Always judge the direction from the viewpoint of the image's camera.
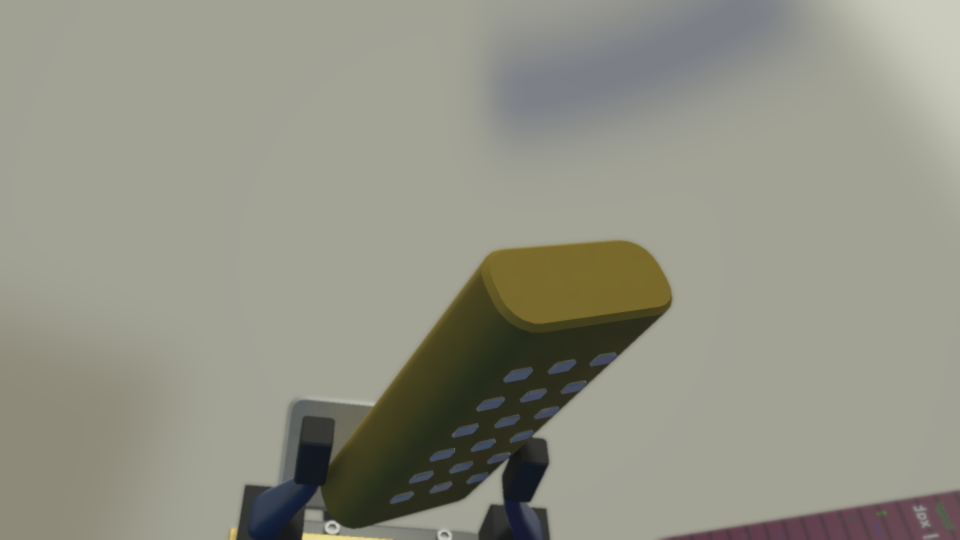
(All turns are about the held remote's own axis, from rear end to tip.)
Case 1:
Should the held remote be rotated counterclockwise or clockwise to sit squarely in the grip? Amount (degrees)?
24 degrees clockwise
